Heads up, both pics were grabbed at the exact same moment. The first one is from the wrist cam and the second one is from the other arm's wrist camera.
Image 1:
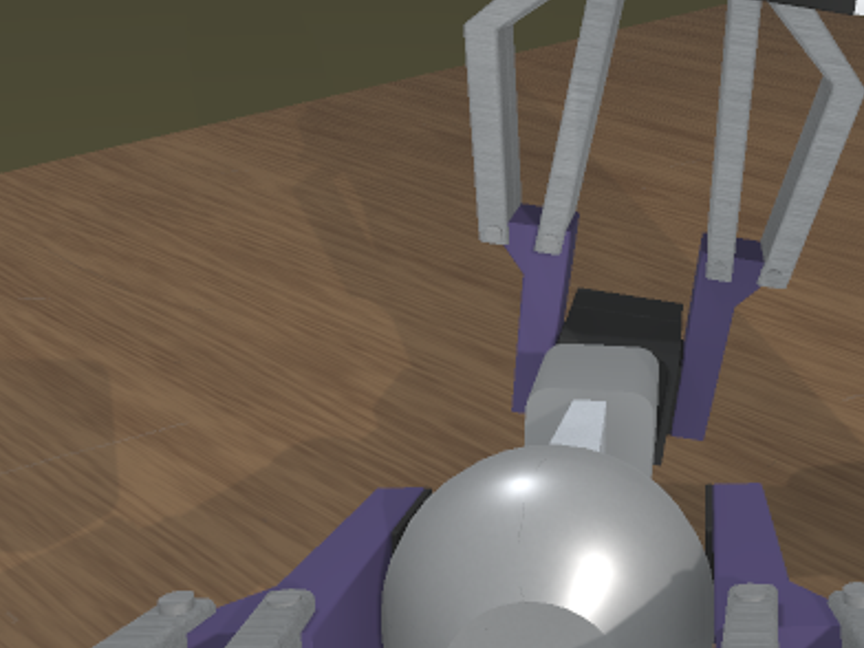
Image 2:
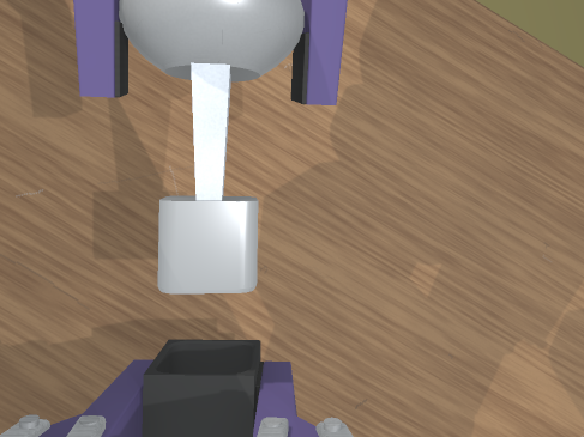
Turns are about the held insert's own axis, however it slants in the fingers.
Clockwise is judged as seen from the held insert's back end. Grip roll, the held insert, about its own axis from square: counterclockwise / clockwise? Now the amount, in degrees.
4° clockwise
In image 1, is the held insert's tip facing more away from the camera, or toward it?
away
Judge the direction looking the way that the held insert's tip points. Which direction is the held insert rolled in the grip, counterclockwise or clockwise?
clockwise
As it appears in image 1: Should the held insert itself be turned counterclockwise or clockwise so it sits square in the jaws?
counterclockwise
